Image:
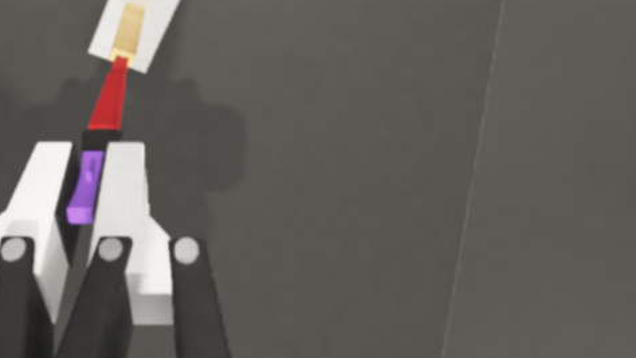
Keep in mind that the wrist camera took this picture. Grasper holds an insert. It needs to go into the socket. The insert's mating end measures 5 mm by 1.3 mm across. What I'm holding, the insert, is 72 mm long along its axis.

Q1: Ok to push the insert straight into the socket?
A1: No. Twist the insert 24° clockwise, as seen from its tail end. Then push it straight in.
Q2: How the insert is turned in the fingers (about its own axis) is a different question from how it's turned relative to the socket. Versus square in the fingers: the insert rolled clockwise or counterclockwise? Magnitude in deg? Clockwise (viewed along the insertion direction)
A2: Hard to tell from this view: somewhere between 17° clockwise and 11° counterclockwise. A closer look or another angle would help.
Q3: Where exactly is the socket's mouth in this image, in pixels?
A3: x=122, y=58
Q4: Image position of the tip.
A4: x=121, y=58
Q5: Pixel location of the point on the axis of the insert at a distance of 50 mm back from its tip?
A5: x=99, y=150
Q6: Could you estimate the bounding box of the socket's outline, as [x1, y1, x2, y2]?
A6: [114, 54, 129, 62]
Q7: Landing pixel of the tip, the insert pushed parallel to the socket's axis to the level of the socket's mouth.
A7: x=121, y=58
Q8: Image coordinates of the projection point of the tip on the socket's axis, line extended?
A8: x=121, y=58
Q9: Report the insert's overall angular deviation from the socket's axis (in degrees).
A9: 0°
